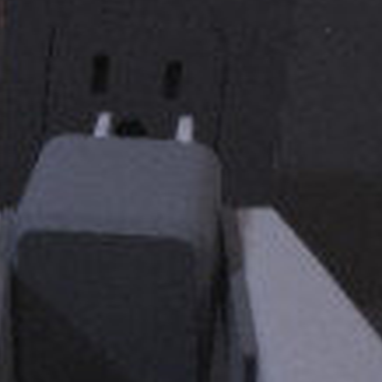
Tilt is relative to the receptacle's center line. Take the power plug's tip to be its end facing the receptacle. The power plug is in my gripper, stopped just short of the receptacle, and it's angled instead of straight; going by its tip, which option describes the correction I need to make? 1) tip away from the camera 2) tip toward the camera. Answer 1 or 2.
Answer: 2
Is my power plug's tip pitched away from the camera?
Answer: Yes.
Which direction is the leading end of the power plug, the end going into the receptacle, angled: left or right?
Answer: right
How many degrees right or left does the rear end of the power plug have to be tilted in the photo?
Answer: 8.0° right.
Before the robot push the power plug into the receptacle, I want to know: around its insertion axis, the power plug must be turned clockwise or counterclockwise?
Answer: Clockwise
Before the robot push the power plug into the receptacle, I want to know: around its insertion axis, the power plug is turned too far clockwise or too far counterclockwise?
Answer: Too far counterclockwise
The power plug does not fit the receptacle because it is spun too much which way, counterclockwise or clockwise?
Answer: counterclockwise
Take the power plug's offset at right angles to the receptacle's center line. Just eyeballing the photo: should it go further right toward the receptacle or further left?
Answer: It should go further left.
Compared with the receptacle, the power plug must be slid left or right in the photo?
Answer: Left
